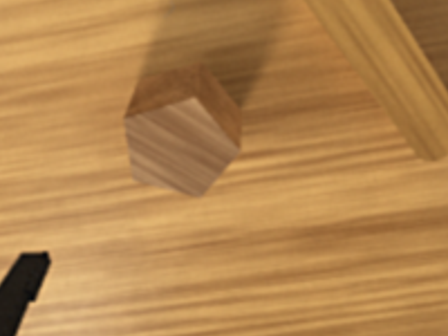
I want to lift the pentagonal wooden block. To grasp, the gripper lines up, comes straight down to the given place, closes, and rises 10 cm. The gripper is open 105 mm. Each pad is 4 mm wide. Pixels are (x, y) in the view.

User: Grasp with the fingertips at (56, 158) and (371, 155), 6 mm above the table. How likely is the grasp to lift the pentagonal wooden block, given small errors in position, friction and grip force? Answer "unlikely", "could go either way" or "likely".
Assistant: could go either way
